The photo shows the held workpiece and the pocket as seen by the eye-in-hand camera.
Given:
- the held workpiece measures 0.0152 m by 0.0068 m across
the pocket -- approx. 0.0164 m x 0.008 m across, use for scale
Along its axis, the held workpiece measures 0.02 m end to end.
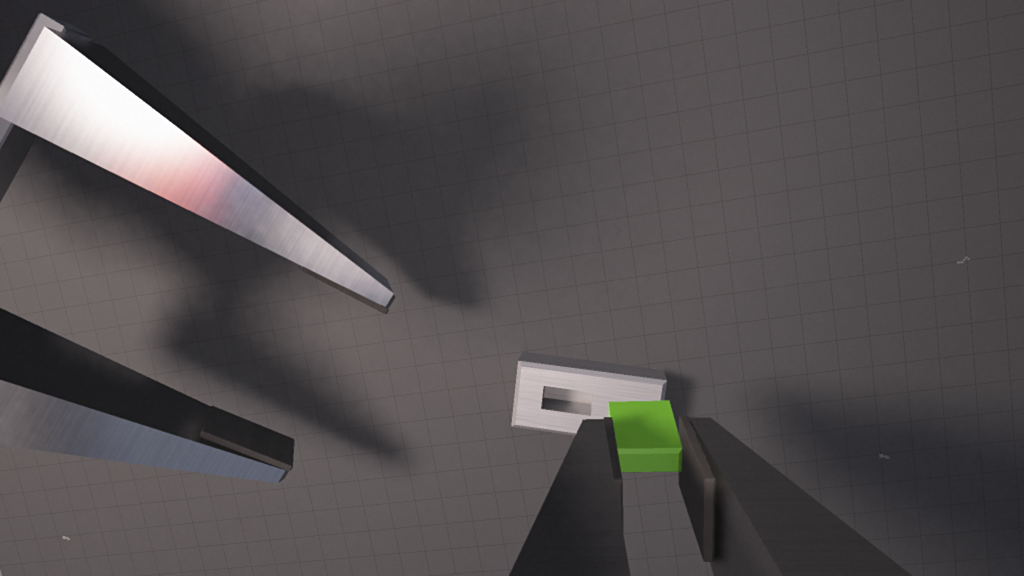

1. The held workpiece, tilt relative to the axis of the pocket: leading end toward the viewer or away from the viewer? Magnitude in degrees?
Toward, 16°
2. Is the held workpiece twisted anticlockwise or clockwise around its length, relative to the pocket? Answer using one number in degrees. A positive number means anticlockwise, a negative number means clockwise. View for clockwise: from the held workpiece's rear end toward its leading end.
8
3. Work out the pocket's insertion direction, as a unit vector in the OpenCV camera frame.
[0.12, -0.15, 0.98]
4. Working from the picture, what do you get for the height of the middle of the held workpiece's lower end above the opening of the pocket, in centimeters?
4.0 cm
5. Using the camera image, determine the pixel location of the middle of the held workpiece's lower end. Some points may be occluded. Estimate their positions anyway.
(638, 410)
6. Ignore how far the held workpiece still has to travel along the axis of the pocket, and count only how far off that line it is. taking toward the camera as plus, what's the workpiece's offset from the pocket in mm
+11 mm
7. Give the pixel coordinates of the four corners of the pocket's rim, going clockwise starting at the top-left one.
(543, 385), (593, 392), (590, 415), (540, 409)
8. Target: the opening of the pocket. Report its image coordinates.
(567, 400)
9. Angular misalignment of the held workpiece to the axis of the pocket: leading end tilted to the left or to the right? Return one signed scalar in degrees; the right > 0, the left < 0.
-2
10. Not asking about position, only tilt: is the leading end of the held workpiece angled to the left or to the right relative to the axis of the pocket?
Left
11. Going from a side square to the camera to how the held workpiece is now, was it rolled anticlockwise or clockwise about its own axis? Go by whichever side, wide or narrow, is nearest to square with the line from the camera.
Clockwise
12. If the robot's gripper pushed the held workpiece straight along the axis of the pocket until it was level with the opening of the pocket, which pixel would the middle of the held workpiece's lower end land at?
(629, 367)
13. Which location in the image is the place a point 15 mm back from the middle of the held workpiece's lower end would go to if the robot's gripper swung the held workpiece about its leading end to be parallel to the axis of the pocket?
(642, 432)
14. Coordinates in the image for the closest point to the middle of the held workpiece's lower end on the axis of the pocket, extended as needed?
(561, 450)
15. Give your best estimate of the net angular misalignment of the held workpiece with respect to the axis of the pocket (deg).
16°
